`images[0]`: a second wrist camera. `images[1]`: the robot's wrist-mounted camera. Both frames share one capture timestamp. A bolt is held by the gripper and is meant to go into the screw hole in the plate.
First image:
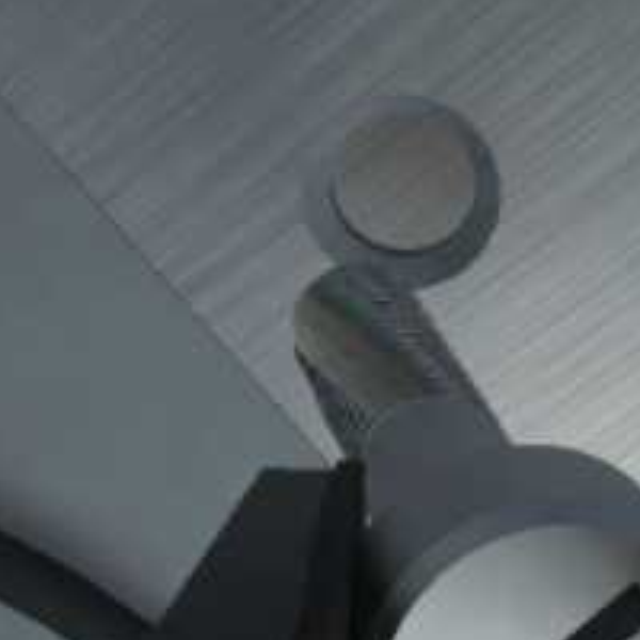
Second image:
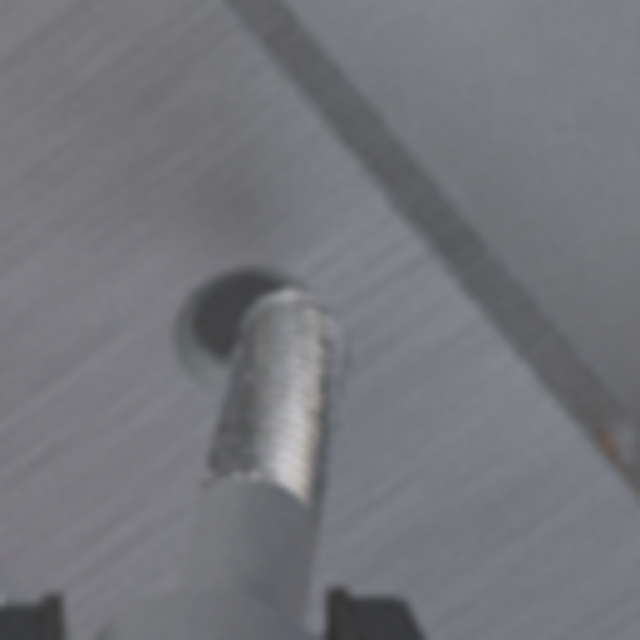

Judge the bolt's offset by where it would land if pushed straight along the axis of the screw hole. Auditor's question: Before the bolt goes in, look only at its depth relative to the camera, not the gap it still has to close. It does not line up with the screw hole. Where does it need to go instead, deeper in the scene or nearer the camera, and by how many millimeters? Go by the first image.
Nearer the camera, 7.0 mm

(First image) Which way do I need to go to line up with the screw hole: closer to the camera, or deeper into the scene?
Closer to the camera.

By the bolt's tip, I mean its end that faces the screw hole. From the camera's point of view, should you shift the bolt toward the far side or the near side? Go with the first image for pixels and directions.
The near side

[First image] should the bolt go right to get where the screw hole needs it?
yes

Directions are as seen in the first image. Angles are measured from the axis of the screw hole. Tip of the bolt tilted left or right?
Left

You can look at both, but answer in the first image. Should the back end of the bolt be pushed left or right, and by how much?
Left, 15°

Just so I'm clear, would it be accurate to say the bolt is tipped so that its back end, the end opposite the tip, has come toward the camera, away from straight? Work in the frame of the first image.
Yes

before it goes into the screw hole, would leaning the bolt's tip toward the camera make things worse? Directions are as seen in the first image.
no
